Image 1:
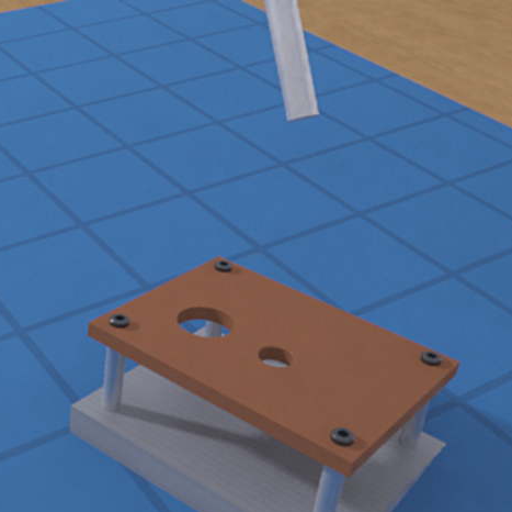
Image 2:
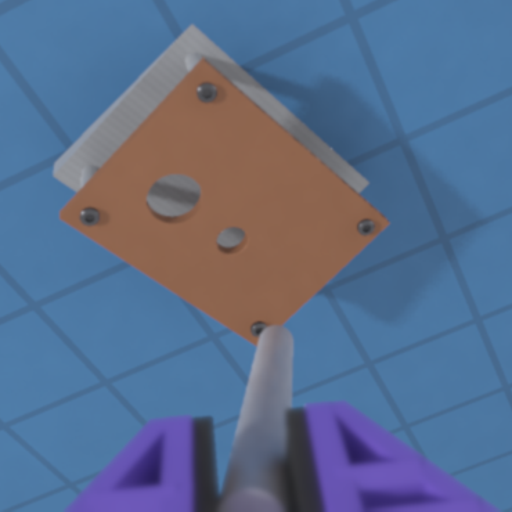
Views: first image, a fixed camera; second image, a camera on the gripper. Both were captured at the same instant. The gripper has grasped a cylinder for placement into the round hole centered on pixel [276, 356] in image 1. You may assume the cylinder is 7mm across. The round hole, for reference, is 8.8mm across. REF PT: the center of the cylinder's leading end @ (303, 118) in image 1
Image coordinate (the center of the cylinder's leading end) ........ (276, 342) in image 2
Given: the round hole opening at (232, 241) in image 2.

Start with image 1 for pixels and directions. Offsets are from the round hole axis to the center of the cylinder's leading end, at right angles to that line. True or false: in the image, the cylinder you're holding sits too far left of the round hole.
True

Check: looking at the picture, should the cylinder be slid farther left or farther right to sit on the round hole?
Farther right

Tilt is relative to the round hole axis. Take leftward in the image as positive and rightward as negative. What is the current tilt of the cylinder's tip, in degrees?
-21°

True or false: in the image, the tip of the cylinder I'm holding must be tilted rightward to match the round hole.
False

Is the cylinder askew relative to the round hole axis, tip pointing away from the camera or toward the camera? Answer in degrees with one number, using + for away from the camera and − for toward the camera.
-23

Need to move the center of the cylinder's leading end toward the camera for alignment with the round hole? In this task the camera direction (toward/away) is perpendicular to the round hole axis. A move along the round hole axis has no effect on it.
yes

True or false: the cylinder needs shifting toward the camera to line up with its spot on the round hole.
True
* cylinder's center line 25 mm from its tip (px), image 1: (282, 9)
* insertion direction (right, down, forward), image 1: [-0.09, 0.88, 0.46]
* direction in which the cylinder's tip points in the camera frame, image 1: [0.19, 0.98, 0.02]
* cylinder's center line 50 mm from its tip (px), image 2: (264, 428)
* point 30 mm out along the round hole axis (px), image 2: (253, 305)
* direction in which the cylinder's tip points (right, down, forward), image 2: [0.04, 0.01, 1.00]
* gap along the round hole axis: 56.9 mm
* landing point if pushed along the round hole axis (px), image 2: (229, 207)
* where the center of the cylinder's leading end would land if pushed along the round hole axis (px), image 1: (264, 332)

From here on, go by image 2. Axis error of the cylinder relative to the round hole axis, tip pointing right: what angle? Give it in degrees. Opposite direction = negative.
6
